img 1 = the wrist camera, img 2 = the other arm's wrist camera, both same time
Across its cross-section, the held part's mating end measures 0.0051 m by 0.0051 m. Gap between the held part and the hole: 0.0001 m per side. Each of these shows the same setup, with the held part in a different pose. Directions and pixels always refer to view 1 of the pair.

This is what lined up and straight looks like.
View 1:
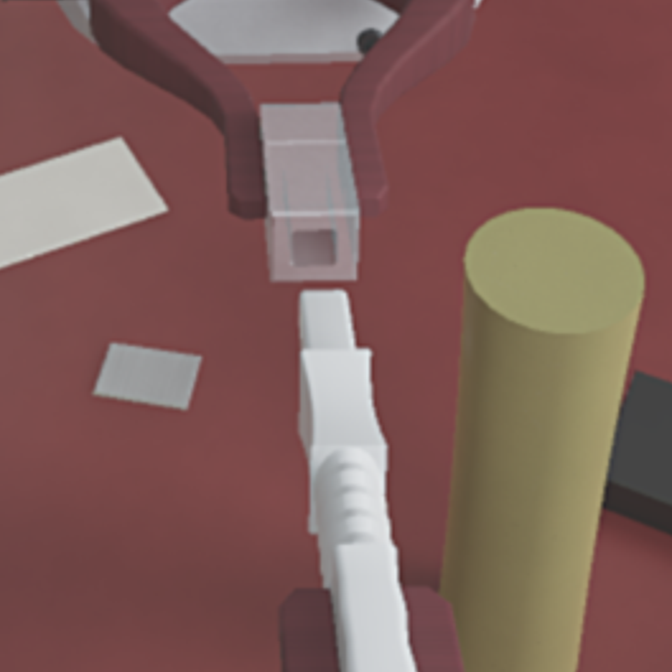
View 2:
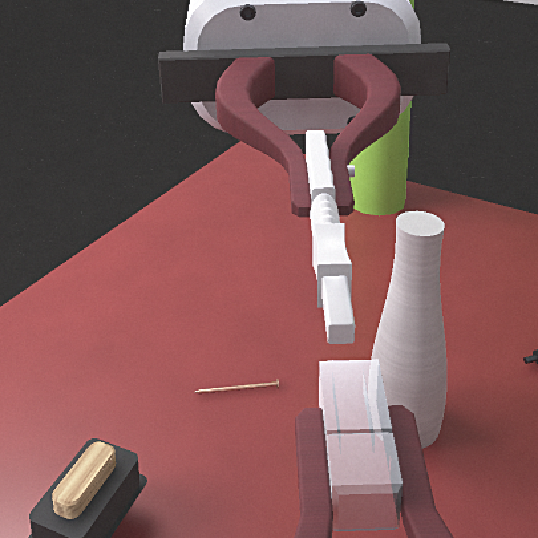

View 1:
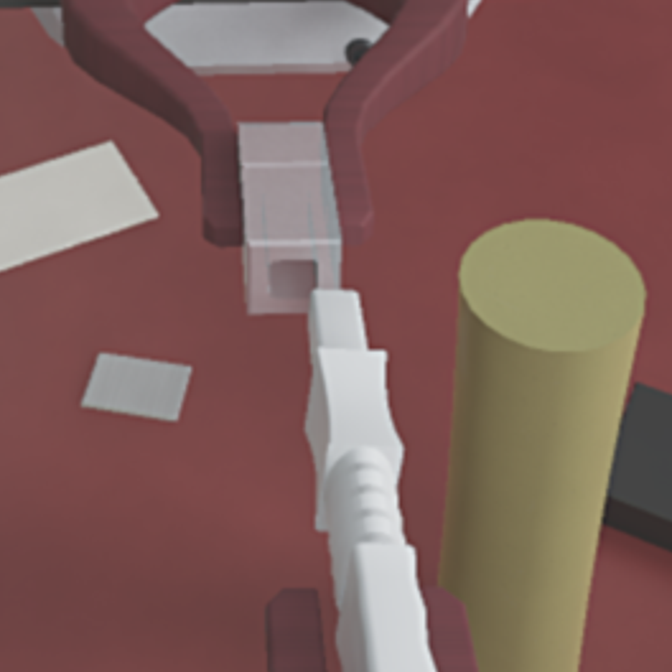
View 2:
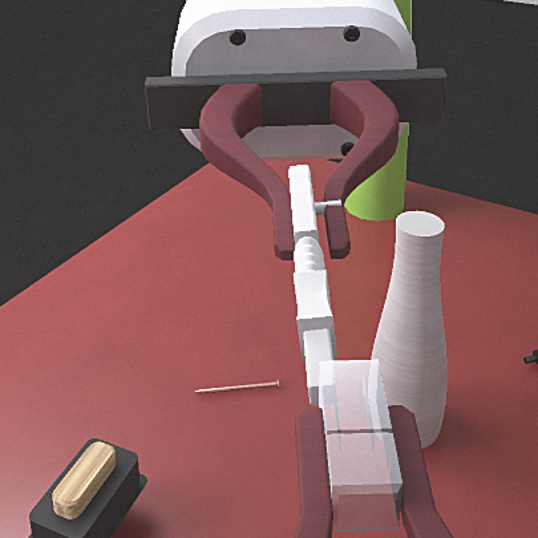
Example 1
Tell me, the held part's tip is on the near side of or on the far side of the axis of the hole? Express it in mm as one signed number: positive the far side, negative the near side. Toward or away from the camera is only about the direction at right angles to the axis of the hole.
+4.3
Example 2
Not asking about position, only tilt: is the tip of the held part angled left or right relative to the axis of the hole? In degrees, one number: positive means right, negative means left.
0
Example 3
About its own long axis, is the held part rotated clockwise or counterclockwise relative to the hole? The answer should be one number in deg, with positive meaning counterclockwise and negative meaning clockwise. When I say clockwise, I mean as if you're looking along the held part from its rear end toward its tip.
-6

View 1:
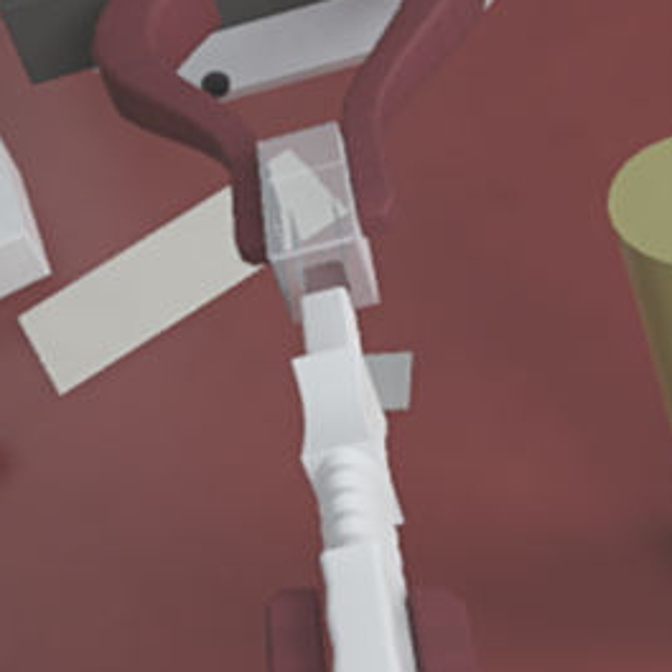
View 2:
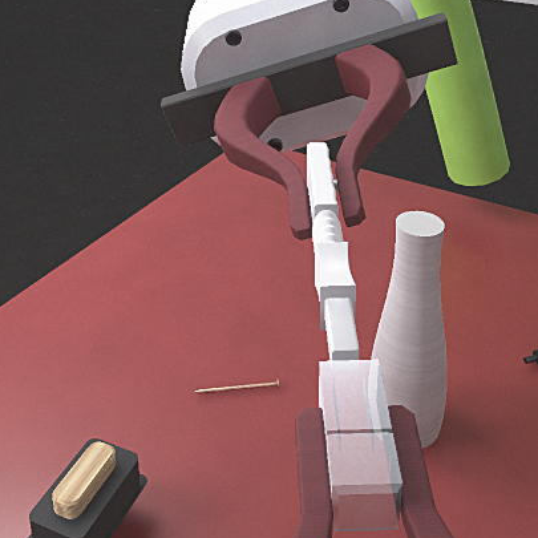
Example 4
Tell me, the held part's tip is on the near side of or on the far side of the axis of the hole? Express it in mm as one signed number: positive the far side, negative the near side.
0.0
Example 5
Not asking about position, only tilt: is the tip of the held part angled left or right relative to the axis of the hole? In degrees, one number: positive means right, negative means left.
0
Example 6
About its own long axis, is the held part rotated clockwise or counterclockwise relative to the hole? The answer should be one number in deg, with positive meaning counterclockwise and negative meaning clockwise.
0

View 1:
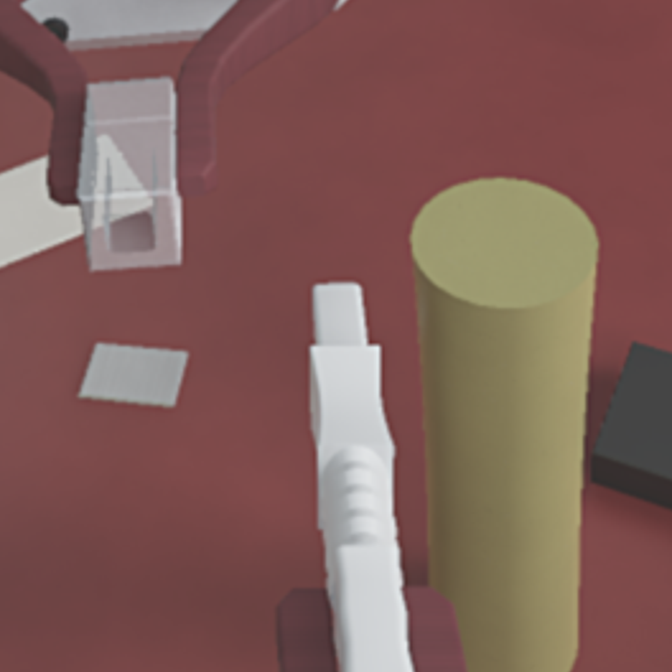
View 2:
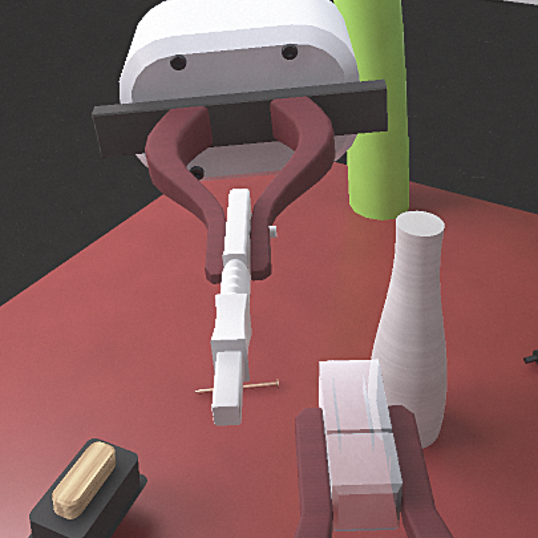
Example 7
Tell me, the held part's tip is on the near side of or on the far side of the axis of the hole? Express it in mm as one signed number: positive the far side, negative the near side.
+9.4
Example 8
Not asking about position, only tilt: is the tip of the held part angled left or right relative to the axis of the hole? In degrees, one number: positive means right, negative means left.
+2
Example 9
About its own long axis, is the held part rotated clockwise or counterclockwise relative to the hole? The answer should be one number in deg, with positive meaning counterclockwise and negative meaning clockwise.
-3

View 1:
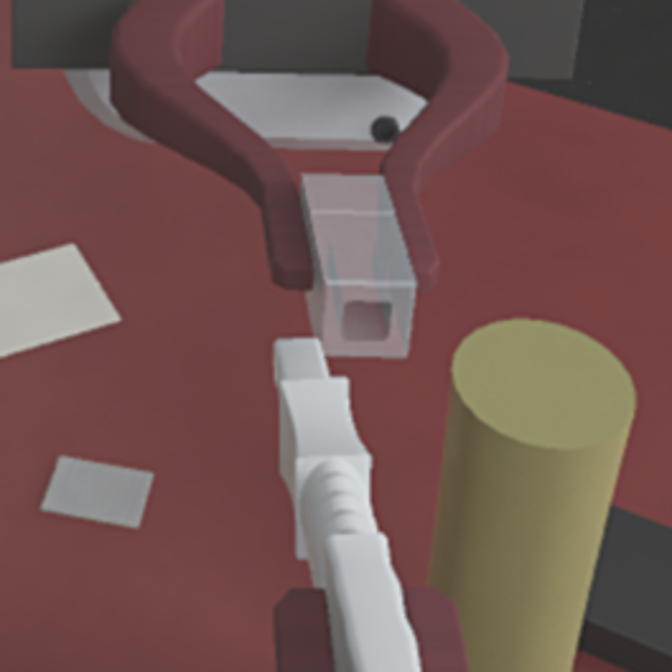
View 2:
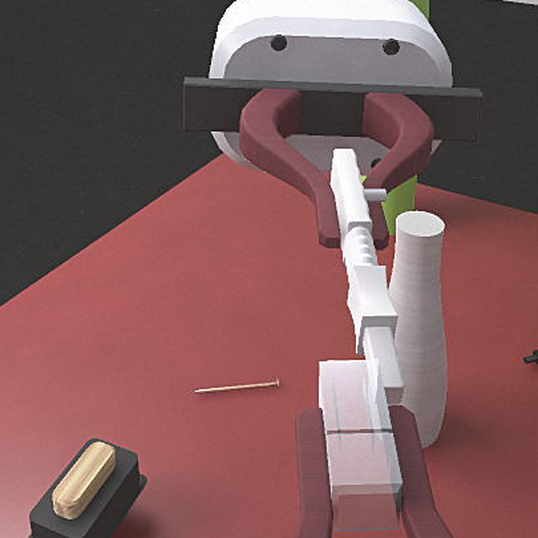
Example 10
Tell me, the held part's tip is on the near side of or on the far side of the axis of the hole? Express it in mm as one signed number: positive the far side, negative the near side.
+2.8
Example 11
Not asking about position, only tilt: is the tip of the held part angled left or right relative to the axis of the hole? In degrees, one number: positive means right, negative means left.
-3
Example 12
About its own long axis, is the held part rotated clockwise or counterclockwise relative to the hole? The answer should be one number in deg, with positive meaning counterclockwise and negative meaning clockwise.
+4
